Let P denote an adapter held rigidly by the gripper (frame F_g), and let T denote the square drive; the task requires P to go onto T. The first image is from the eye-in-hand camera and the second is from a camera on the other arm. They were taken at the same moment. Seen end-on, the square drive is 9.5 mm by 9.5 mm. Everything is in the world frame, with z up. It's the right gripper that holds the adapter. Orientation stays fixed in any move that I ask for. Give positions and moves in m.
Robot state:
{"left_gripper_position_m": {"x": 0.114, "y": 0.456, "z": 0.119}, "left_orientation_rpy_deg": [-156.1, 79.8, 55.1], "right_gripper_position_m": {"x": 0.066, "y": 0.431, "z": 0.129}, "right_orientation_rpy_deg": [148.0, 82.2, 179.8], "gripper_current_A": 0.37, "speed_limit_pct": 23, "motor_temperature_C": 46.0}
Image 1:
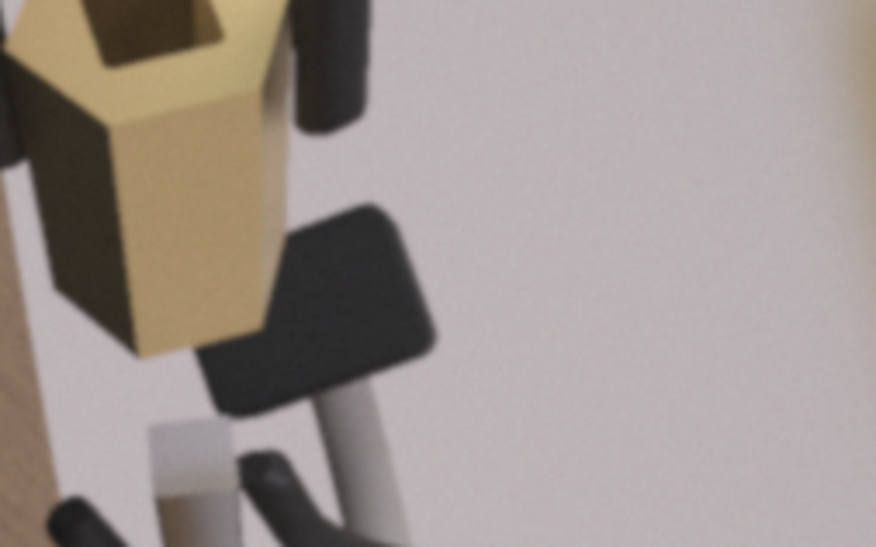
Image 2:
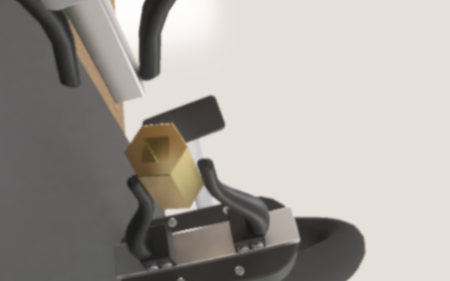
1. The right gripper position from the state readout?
{"x": 0.066, "y": 0.431, "z": 0.129}

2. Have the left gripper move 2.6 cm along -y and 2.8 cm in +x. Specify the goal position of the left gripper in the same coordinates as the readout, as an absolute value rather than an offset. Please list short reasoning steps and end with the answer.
Now at {"x": 0.114, "y": 0.456, "z": 0.119}
Move by {"x": 0.028, "y": -0.026, "z": 0.000}
x: 0.114 + 0.028 = 0.142
y: 0.456 - 0.026 = 0.430
z: 0.119 + 0.000 = 0.119
Answer: {"x": 0.142, "y": 0.430, "z": 0.119}
